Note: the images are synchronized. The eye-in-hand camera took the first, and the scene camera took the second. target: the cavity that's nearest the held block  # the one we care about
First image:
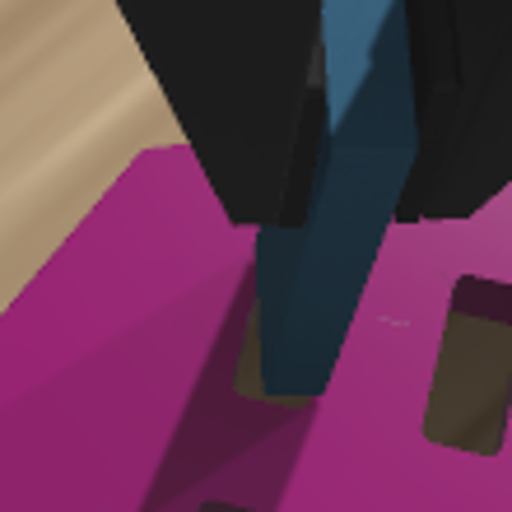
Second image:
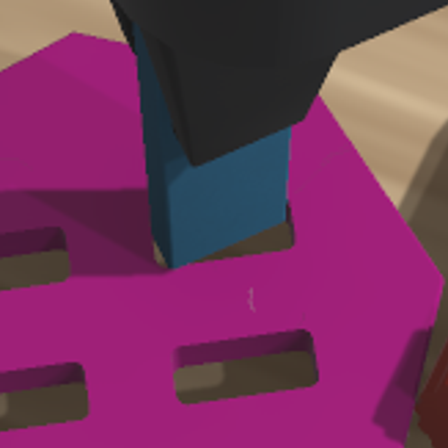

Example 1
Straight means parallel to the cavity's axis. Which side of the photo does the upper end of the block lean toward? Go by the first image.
The right.
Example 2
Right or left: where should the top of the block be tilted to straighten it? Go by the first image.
left
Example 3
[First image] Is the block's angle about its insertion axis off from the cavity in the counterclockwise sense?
Yes.
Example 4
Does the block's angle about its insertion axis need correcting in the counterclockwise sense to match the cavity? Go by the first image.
No.
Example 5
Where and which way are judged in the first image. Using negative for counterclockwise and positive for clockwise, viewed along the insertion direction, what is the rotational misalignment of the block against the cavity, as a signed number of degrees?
-17°
